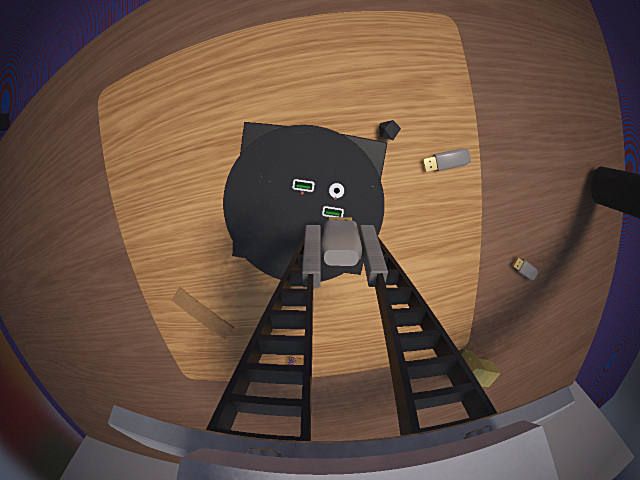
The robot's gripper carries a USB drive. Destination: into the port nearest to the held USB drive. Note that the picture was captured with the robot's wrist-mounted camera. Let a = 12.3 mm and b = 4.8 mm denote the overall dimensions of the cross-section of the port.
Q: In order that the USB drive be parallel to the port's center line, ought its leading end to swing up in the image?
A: no

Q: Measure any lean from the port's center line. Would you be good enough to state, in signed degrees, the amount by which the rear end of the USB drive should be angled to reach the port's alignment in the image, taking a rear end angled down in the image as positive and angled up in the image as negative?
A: -2°

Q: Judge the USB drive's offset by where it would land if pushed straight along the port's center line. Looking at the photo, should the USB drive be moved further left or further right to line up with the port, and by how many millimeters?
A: Further left, 2.1 mm

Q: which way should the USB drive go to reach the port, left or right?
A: left

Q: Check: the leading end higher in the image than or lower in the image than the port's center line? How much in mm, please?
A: 4.1 mm higher

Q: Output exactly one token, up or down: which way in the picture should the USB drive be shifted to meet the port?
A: down

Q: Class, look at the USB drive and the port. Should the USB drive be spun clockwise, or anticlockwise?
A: clockwise

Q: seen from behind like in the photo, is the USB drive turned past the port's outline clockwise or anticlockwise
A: anticlockwise

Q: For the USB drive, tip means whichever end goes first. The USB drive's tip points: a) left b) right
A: b

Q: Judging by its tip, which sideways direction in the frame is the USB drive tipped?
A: Right
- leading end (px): [340, 221]
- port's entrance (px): [333, 212]
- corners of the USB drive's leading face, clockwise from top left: [329, 216], [351, 217], [351, 225], [329, 224]
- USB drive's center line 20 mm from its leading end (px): [340, 232]

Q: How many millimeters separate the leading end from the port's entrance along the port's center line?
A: Can't tell exactly when looking along the axis: about 29 to 49 mm. A look from the side would settle it.
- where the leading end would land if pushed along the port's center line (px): [336, 206]
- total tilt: 5°
